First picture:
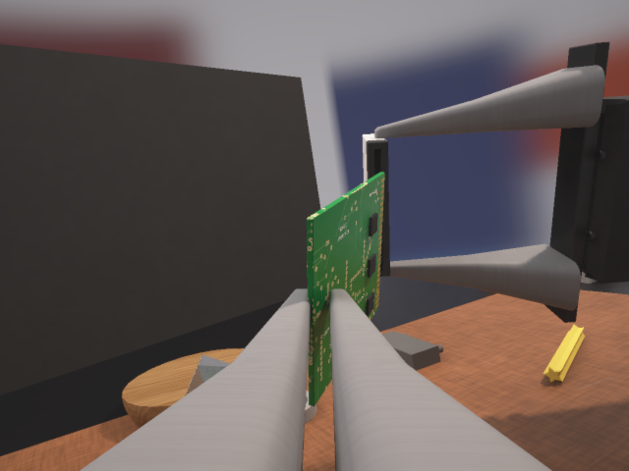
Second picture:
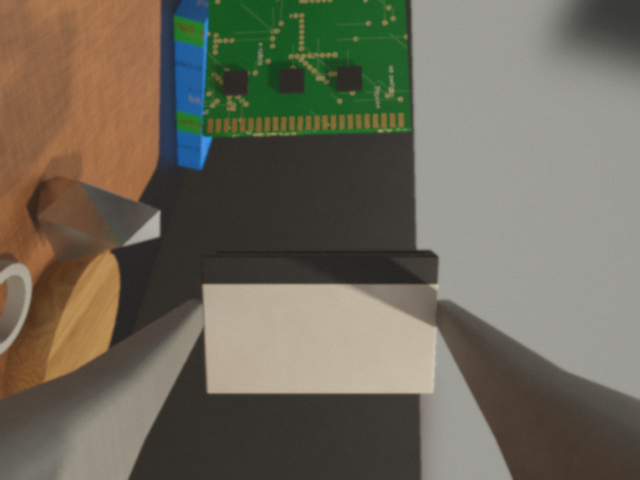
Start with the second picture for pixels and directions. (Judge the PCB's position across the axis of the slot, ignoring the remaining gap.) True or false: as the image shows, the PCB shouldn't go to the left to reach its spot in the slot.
True
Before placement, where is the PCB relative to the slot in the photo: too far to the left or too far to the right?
It's too far to the left.
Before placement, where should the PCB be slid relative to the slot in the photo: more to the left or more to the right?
It should be slid more to the right.
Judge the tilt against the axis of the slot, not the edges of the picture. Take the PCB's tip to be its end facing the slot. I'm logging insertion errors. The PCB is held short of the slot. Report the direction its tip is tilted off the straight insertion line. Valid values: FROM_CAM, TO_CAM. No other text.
TO_CAM
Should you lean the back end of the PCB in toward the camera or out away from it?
toward
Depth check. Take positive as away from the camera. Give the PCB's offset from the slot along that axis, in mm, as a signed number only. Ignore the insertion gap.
+2.5
